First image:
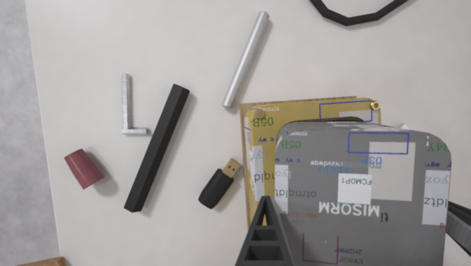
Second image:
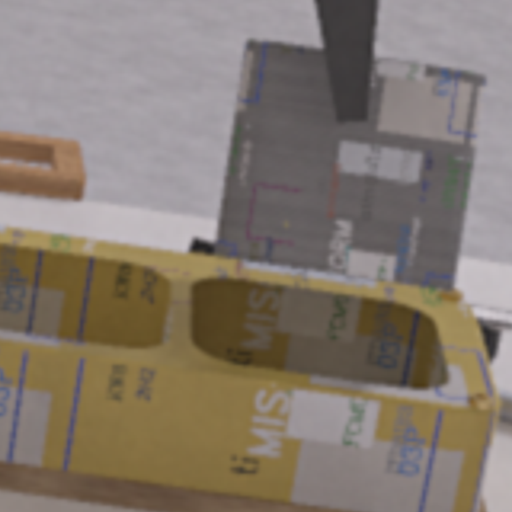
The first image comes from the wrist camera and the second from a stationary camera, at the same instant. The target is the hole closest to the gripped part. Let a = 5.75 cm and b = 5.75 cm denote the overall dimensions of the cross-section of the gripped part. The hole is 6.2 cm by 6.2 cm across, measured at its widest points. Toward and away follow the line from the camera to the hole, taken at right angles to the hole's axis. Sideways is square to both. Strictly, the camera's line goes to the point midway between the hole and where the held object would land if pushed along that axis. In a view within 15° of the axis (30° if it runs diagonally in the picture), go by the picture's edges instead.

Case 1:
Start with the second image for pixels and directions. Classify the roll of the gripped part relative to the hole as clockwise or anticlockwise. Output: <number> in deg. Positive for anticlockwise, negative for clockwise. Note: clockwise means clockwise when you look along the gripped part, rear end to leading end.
-3
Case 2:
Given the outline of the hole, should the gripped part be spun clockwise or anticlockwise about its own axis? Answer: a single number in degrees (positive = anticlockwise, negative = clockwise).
3
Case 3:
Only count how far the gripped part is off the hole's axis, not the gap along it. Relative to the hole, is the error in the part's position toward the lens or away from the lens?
Away from the lens
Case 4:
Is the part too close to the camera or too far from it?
Too far
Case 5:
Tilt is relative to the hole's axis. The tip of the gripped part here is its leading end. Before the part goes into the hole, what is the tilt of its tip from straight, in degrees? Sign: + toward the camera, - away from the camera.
+17°
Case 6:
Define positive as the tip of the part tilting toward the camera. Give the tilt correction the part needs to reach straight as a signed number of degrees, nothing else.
-17
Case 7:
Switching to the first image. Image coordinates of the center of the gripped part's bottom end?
[327, 171]
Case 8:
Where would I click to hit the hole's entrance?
[325, 166]
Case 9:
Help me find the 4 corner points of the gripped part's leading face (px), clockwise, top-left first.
[277, 121], [385, 121], [379, 223], [276, 215]
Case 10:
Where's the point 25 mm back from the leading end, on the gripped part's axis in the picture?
[337, 185]
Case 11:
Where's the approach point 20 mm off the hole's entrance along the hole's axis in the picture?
[342, 175]
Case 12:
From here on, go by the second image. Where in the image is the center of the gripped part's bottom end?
[330, 270]
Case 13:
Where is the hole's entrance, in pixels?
[317, 331]
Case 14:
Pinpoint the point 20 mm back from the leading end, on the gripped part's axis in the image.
[343, 188]
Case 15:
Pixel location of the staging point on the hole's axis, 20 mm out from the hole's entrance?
[331, 253]
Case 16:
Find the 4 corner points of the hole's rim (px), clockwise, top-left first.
[190, 270], [432, 306], [455, 396], [190, 358]
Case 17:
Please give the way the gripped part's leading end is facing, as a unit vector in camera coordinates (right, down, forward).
[-0.15, 0.99, 0.01]
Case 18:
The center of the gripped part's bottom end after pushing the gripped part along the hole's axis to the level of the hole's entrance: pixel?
[320, 323]
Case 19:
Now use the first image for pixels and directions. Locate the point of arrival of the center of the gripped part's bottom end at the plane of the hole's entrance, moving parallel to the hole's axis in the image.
[316, 165]
